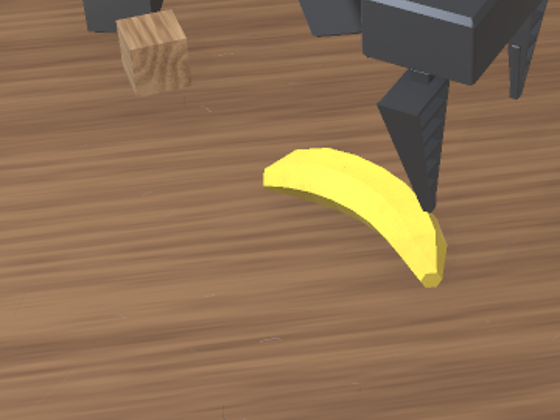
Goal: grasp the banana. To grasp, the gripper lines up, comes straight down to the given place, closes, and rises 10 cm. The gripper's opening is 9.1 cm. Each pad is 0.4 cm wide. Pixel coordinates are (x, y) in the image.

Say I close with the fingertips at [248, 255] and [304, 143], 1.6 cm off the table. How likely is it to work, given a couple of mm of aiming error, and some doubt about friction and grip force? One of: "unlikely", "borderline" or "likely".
borderline
